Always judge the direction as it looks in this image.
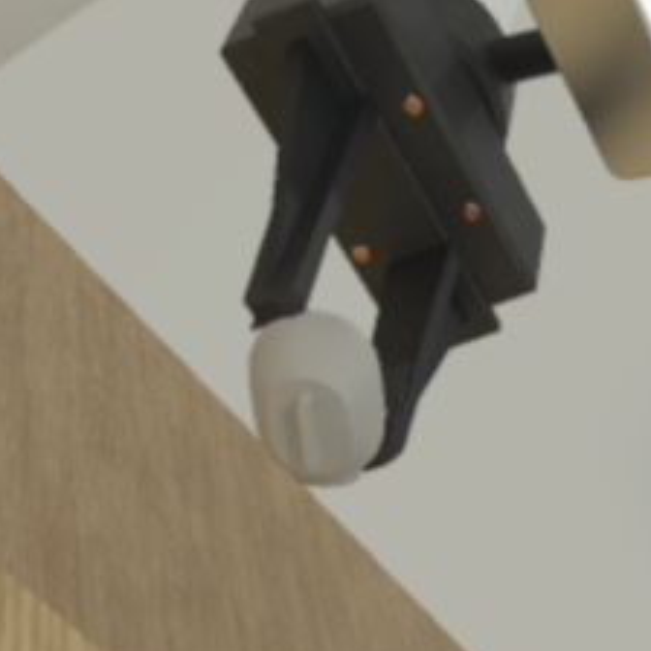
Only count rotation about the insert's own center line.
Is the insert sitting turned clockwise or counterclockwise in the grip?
clockwise

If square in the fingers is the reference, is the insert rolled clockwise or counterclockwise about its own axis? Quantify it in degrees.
26° clockwise
